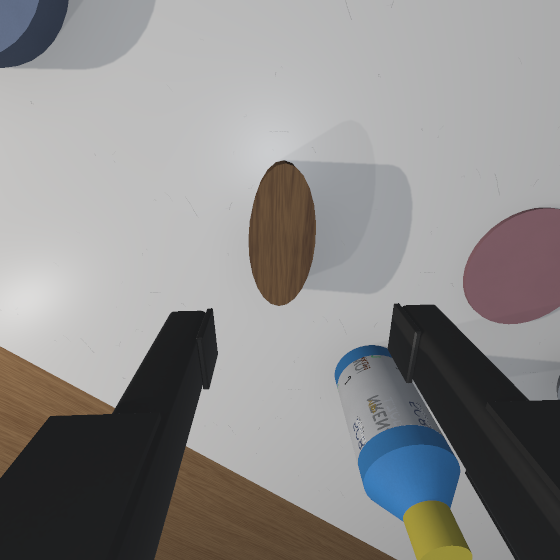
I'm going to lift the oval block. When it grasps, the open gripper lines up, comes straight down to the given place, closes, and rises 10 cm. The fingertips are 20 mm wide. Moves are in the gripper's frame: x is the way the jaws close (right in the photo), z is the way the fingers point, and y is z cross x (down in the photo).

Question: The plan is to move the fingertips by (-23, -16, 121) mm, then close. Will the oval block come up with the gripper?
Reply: No.
